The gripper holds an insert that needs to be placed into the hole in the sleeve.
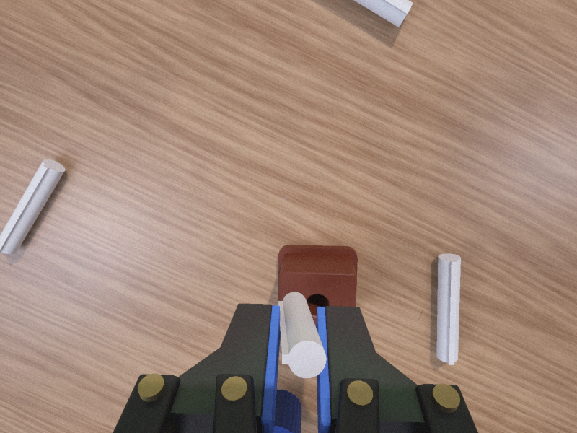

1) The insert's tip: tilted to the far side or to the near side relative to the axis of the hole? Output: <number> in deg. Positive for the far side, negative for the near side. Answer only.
+12

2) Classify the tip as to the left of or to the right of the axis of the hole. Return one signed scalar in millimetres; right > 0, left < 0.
-6.8

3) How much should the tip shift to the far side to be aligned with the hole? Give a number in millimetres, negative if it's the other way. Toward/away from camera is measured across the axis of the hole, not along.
+3.9

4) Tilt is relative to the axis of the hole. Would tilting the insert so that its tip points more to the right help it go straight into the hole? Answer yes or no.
yes

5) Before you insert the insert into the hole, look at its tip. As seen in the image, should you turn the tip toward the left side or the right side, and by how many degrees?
The right side, 6 degrees

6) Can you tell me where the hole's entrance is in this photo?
(317, 305)

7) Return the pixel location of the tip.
(294, 304)

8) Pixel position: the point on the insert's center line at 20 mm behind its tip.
(299, 327)

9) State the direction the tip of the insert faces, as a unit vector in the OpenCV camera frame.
[-0.05, -0.03, 1.00]

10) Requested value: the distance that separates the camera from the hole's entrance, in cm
11.9 cm

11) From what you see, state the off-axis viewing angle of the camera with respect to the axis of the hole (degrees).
27°

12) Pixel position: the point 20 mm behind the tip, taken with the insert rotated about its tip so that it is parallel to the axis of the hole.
(289, 343)

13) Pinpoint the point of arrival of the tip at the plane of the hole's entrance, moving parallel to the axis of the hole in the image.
(295, 292)

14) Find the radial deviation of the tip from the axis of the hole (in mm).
7.9 mm
